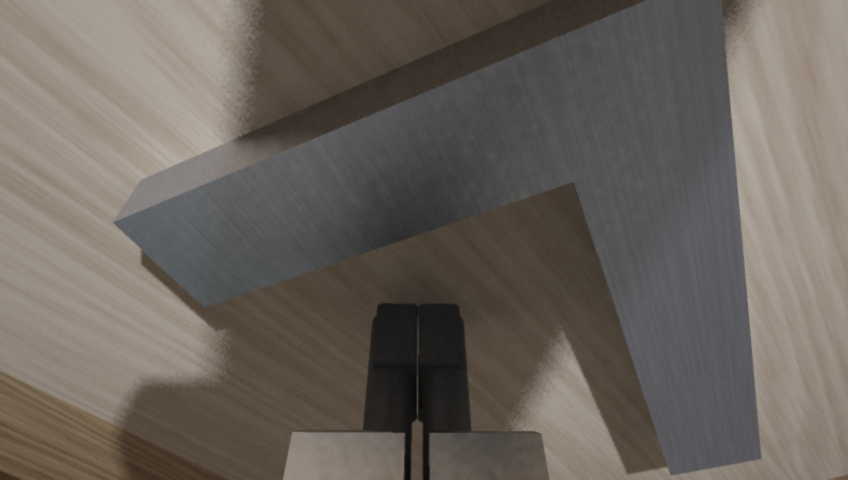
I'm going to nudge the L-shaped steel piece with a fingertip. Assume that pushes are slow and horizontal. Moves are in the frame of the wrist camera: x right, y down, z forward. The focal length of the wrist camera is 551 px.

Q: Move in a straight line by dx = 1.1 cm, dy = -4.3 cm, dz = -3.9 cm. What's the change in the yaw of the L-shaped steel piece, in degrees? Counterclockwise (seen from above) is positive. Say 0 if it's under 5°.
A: -21
